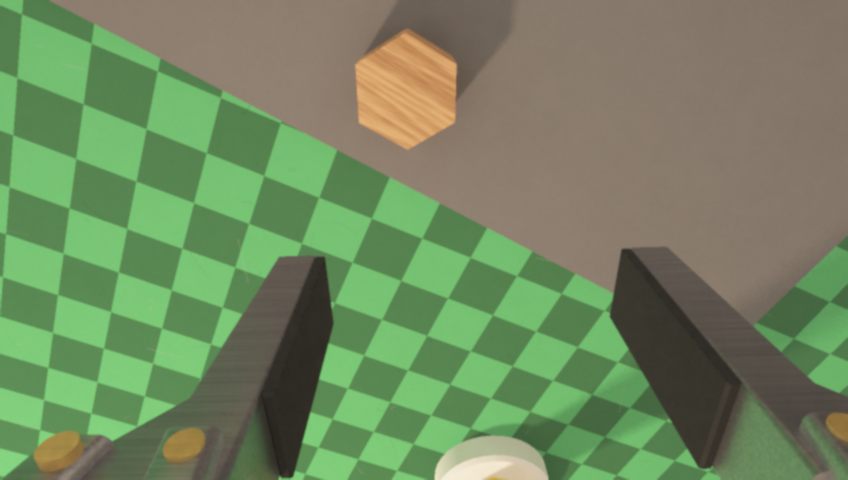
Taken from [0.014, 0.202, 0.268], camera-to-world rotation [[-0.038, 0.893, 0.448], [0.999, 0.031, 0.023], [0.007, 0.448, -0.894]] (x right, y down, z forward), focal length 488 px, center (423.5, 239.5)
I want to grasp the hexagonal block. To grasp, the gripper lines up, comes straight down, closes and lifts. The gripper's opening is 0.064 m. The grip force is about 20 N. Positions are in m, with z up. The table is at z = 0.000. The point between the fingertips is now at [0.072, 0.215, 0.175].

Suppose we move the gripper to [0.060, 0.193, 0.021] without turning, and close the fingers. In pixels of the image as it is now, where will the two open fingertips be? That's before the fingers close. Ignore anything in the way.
[335, 100] and [464, 96]

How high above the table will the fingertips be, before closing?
0.021 m

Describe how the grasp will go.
It's held firmly, and lifts cleanly.

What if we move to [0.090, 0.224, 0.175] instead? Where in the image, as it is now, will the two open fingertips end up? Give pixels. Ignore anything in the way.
[371, 354] and [635, 348]

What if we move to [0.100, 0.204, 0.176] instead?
[290, 385] and [548, 379]
